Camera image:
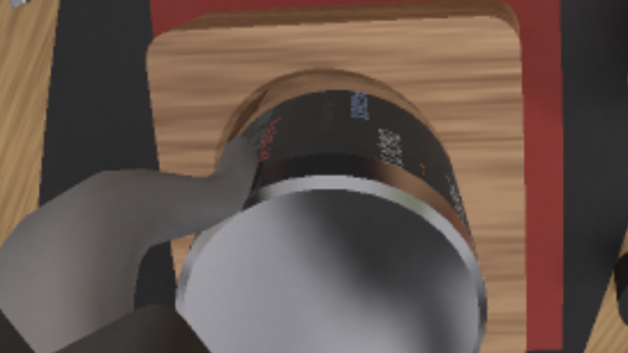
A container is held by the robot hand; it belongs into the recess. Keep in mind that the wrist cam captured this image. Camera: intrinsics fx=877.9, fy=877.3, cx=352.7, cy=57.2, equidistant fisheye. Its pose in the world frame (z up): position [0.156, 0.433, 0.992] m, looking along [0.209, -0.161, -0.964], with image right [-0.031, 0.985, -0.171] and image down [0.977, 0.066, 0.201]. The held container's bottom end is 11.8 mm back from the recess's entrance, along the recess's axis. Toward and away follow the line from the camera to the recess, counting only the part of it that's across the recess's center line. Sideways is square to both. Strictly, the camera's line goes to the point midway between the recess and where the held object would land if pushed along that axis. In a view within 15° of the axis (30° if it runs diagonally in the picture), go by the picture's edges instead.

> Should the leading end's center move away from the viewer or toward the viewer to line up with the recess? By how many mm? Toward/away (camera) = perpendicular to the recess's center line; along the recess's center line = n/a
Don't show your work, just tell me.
5.2 mm away

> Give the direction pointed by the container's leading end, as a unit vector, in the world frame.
[-0.03, -0.17, -0.99]

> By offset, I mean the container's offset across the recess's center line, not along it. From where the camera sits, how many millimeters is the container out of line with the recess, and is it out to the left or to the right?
2.9 mm, to the right

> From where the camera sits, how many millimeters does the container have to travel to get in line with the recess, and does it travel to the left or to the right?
2.9 mm, to the left

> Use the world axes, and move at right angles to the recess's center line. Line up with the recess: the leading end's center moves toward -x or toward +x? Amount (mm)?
3.4 mm +x

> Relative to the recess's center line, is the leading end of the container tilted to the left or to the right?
Left

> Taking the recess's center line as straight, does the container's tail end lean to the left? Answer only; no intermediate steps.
No

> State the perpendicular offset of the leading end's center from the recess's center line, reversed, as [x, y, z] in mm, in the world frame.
[3.4, -4.9, 0.0]
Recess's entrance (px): [329, 186]
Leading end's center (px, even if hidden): [338, 190]
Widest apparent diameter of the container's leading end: 216 px
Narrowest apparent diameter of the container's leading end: 198 px
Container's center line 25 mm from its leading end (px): [336, 228]
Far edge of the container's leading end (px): [291, 275]
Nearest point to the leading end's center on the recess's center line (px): [321, 200]
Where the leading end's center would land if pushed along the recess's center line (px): [346, 177]
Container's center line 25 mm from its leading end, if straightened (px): [320, 224]
